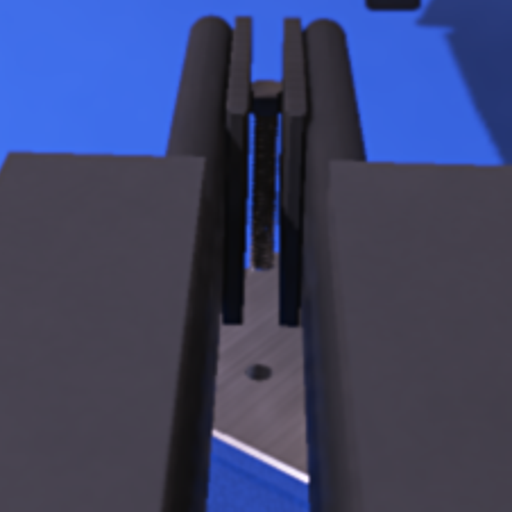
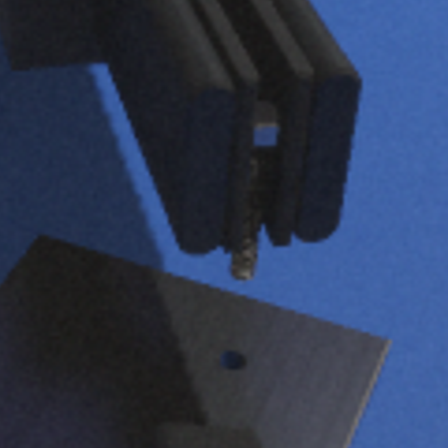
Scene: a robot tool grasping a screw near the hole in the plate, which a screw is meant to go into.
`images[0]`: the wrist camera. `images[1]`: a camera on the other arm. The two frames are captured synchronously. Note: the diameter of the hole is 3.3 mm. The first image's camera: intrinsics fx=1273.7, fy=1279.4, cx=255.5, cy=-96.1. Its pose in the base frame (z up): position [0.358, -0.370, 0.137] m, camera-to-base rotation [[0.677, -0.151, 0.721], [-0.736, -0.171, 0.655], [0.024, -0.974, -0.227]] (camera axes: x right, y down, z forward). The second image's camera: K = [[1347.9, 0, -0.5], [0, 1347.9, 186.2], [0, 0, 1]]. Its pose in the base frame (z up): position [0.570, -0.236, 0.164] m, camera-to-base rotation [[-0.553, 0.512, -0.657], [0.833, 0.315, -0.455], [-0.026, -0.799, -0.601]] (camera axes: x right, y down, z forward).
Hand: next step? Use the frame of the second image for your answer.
It's lined up and straight, so slide it straight in.
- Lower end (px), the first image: [261, 265]
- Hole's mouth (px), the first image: [259, 372]
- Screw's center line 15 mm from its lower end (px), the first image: [265, 145]
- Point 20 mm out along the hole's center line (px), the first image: [263, 217]
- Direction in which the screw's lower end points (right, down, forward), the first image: [-0.02, 0.97, 0.23]
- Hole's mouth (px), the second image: [232, 360]
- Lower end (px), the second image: [242, 273]
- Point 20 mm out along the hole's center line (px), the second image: [246, 230]
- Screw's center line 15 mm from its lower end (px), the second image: [253, 167]
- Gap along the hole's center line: 14 mm
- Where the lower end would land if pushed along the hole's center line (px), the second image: [232, 361]
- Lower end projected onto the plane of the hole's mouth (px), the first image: [258, 371]
